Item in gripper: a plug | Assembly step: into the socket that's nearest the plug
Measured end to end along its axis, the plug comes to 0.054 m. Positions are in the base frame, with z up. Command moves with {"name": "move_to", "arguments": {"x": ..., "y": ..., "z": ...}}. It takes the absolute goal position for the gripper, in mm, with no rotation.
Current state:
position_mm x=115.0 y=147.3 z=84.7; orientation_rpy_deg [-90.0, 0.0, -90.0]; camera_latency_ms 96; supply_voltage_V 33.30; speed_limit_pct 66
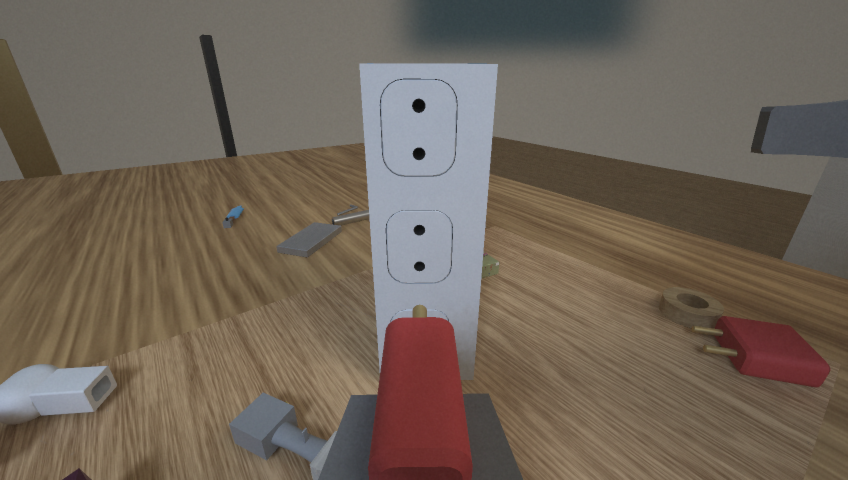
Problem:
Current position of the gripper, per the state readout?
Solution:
x=115.0 y=147.3 z=84.7
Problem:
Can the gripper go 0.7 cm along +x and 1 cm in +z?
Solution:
{"name": "move_to", "arguments": {"x": 122.0, "y": 147.3, "z": 94.7}}
